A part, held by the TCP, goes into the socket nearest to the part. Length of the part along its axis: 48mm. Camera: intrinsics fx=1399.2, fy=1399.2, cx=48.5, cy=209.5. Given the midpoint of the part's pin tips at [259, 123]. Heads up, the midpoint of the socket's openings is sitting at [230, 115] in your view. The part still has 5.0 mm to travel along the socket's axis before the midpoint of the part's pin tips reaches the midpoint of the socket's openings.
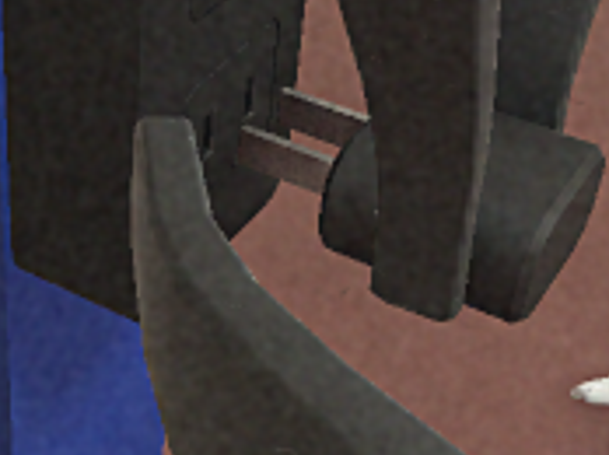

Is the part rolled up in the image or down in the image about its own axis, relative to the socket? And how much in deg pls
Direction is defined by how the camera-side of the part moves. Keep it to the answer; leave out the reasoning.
0.0 degrees
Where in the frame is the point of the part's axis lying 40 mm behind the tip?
[508, 216]
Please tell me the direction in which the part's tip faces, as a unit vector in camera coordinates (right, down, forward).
[-0.81, -0.36, 0.47]
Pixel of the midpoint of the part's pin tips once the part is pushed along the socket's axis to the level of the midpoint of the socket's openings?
[231, 113]
